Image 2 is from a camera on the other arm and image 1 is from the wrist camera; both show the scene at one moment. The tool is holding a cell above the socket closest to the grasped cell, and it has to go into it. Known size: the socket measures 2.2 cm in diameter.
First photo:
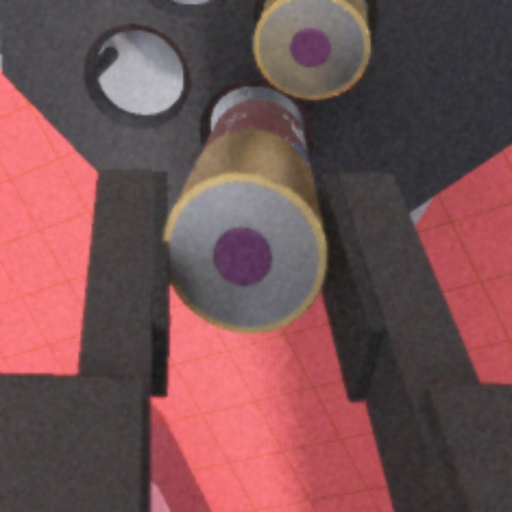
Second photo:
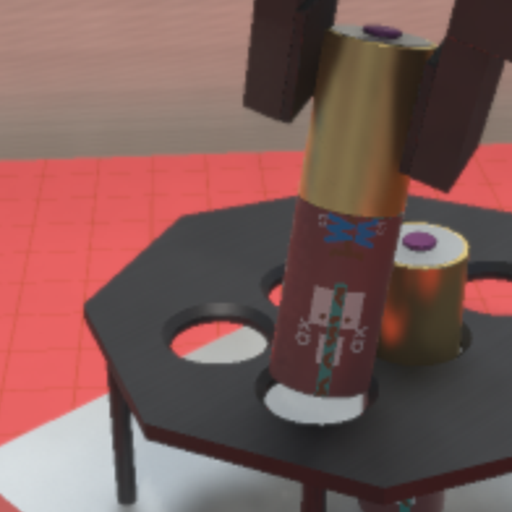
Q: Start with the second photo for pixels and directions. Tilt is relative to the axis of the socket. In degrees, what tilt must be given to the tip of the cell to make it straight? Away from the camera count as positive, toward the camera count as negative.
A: +10°

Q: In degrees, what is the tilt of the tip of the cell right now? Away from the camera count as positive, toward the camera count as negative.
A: -10°

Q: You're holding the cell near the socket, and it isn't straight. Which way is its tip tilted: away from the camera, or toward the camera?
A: toward

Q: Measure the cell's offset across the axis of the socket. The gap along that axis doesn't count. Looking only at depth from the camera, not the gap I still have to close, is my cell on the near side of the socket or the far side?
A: It's on the near side.

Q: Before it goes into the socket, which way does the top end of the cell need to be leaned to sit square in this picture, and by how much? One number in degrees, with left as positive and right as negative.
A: 8°

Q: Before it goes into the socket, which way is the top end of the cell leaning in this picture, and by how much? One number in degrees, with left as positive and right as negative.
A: -8°
